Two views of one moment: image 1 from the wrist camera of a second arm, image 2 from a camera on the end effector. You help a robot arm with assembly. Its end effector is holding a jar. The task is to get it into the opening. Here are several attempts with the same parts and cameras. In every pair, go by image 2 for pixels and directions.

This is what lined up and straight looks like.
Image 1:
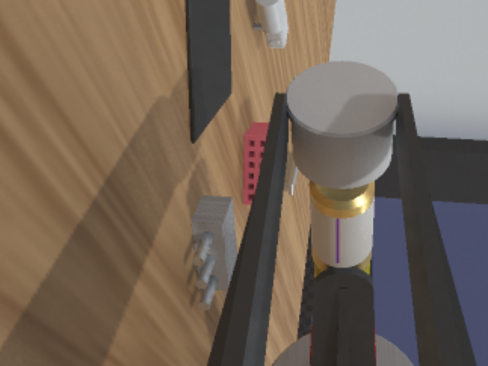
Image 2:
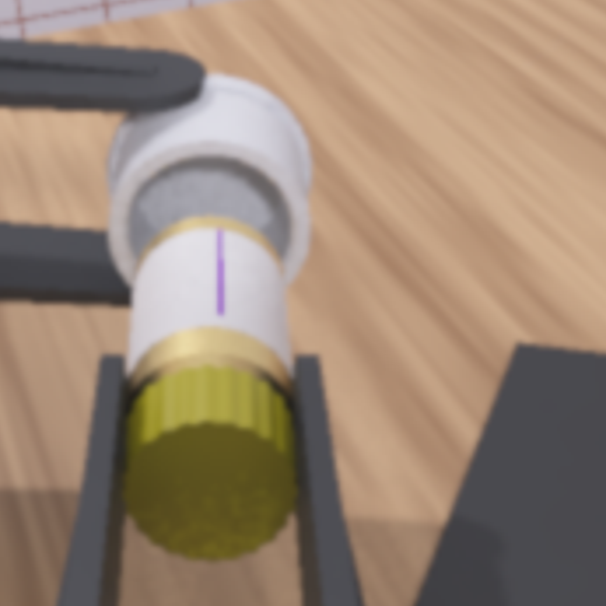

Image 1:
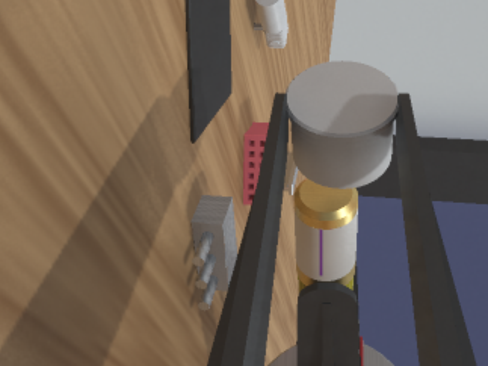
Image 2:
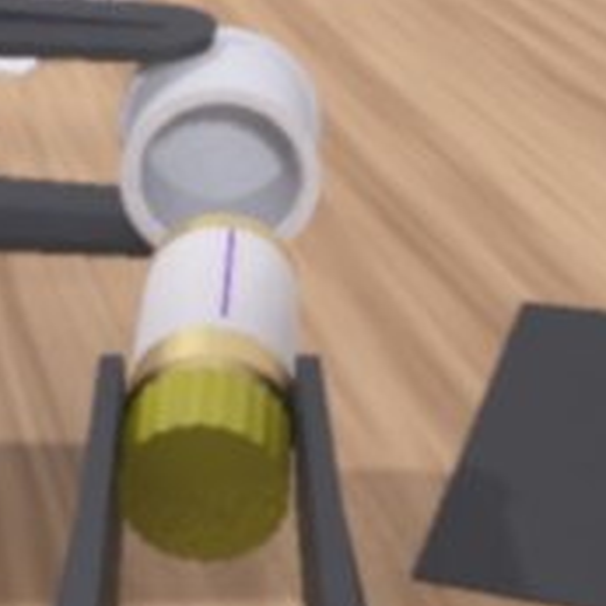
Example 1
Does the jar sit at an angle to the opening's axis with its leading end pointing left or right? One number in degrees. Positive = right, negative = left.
+3
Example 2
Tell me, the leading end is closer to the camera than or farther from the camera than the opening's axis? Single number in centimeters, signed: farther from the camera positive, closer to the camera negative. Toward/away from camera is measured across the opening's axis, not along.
+0.6
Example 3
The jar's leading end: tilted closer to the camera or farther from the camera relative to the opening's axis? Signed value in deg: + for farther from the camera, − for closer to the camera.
-1
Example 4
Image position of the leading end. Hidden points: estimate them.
[224, 272]

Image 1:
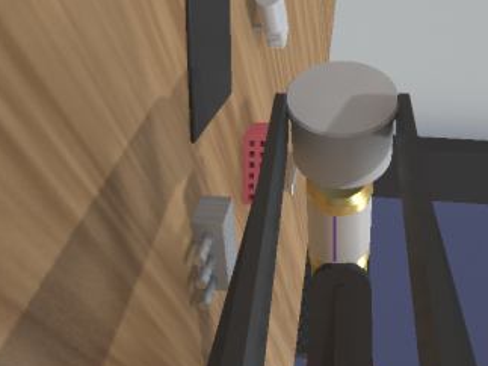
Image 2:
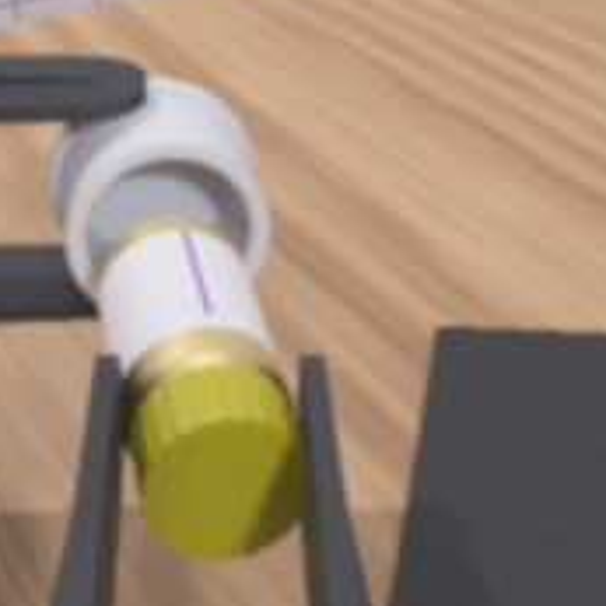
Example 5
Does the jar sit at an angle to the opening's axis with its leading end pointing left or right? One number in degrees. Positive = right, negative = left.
0
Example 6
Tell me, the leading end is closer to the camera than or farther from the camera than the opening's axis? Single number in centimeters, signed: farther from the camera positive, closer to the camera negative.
+0.1
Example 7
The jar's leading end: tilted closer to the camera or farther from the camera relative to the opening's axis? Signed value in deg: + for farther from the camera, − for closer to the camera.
0
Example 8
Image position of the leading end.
[169, 277]
